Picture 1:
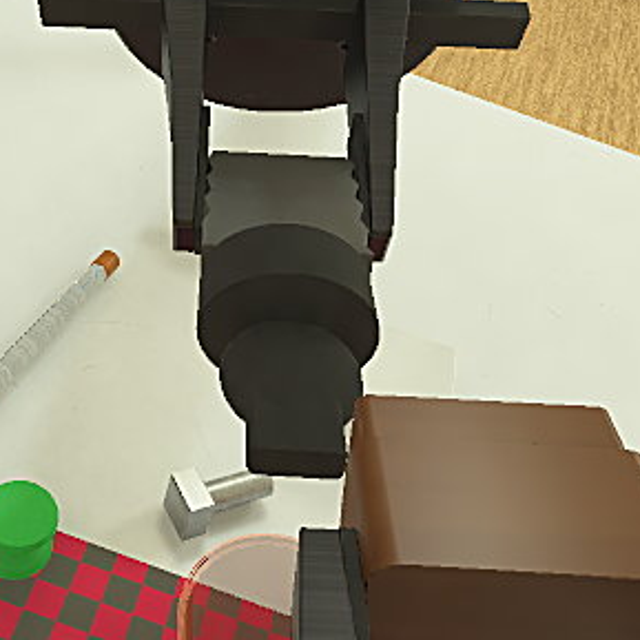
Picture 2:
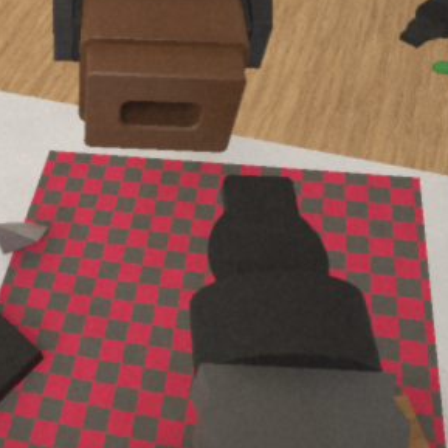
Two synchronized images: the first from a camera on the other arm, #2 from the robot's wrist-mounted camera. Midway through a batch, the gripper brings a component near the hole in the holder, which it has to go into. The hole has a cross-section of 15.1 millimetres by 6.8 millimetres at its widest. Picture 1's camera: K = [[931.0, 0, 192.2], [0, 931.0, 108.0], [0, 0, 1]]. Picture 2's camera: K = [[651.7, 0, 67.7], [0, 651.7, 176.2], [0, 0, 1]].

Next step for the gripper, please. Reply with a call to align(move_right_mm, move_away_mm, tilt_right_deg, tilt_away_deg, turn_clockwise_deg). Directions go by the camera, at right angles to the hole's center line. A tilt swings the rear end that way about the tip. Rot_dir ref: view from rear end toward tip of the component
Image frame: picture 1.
align(21.3, -5.2, 0, 0, 1)
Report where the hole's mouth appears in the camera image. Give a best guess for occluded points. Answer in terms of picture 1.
(468, 463)
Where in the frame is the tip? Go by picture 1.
(296, 464)
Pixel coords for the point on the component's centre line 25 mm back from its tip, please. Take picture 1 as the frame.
(288, 339)
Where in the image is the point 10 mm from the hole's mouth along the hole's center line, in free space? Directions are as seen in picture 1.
(451, 403)
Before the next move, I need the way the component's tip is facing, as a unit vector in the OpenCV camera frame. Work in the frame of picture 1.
[-0.05, 0.44, -0.90]
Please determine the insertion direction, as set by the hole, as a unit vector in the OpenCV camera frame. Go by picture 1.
[-0.05, 0.44, -0.90]
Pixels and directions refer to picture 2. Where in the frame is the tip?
(256, 183)
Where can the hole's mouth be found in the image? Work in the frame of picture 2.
(160, 115)
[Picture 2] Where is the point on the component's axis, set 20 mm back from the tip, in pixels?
(270, 272)
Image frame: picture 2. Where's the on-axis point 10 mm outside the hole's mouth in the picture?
(162, 155)
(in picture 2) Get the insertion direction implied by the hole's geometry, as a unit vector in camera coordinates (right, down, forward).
[0.06, -0.78, 0.62]
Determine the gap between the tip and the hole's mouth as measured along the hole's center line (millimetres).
7.7
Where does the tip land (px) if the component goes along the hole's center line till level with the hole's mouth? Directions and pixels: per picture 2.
(251, 153)
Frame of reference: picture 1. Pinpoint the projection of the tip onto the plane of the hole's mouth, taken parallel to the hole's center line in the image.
(299, 511)
